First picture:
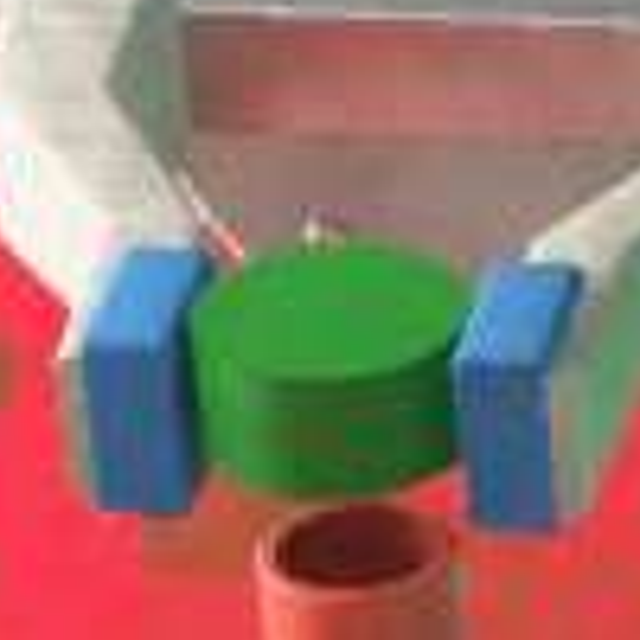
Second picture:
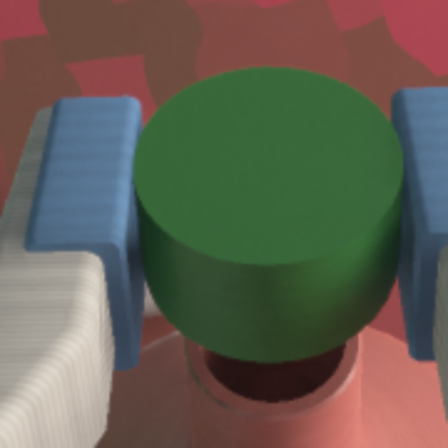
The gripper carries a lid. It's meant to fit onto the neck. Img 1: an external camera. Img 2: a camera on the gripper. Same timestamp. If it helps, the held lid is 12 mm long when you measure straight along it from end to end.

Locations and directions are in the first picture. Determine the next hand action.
It's lined up and straight, so push it straight on.
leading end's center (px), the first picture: x=344, y=434
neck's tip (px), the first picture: x=358, y=547
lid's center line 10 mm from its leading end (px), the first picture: x=333, y=334
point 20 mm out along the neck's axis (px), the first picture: x=336, y=350
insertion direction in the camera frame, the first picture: [0.00, 0.82, 0.57]
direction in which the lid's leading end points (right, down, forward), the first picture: [0.00, 0.82, 0.58]
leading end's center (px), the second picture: x=270, y=251
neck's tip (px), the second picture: x=272, y=335
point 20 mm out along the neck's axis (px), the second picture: x=269, y=192
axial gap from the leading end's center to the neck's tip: 11.8 mm
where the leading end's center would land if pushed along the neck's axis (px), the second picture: x=272, y=331
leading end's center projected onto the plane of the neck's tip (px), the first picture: x=357, y=549
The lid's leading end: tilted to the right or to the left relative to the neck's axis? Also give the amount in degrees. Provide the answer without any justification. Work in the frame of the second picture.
0 degrees
